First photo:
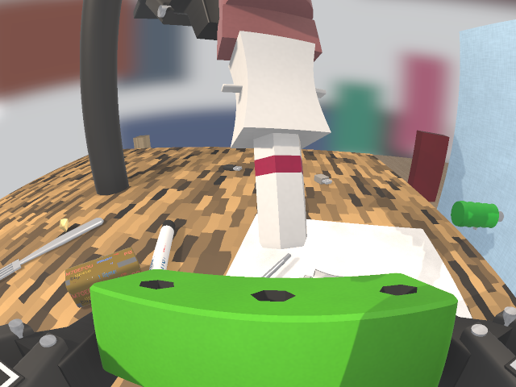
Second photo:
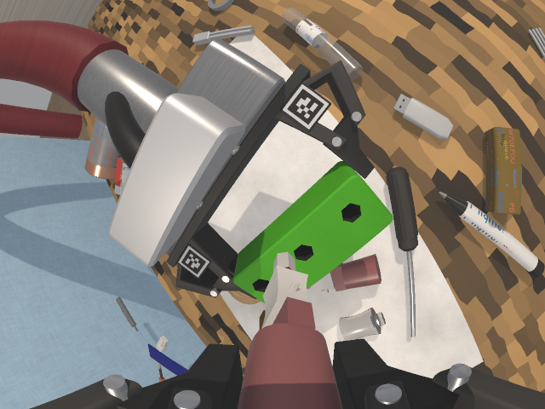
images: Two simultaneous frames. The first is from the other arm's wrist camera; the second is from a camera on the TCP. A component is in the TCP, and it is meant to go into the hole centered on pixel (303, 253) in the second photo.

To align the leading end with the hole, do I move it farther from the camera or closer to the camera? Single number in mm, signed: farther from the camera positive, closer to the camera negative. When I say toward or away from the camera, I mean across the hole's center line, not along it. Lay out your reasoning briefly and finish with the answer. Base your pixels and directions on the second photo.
The second photo: leading end at (284, 259), hole at (303, 253)
The first photo: leading end at (284, 245), hole at (273, 295)
Let g be the gap along the axis, d the offset away from the second photo's camera, and s the offset to the right in the second photo
s ≈ -9.2 mm
In the second photo it looks 1.1 mm out along the axis: 0.6 g + 0.8 d + 0.05 s = 1.1
In the first photo it looks 8.7 mm out along the axis: 0.96 g + 0.21 d + 0.19 s = 8.7
Solving: g = 12.5 mm, d = -7.4 mm
Final answer: 7.4

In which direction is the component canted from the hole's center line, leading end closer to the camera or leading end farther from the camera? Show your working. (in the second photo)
If it were straight, the component would be seen about 38° from end-on
It's seen about 32° from end-on
Its back end leans 38 - 32 = 6° closer to the camera, so its leading end points farther from the camera
Final answer: farther

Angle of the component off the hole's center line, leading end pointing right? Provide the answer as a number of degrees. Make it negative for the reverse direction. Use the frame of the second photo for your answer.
1
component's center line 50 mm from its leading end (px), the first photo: (265, 14)
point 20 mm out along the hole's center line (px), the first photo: (273, 207)
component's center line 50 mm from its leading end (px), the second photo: (286, 356)
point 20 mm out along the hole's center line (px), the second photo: (308, 280)
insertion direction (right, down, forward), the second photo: [0.00, -0.42, 0.91]
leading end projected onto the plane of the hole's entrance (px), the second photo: (282, 243)
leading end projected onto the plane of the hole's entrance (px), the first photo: (283, 313)
